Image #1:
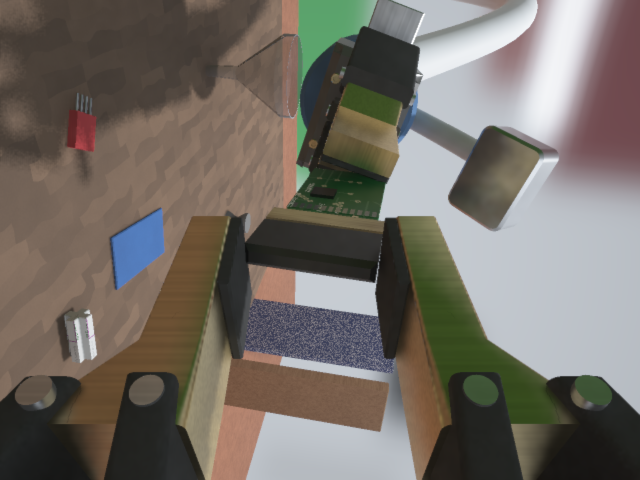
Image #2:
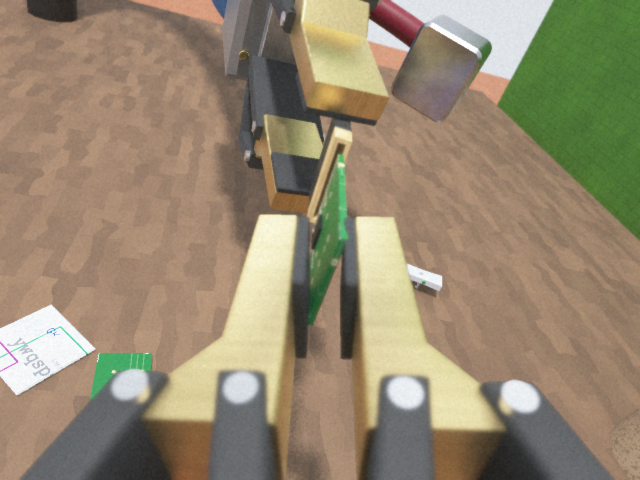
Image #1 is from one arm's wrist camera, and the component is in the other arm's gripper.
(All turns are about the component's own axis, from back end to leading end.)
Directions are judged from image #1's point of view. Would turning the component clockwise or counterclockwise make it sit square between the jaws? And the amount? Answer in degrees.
clockwise, 16°
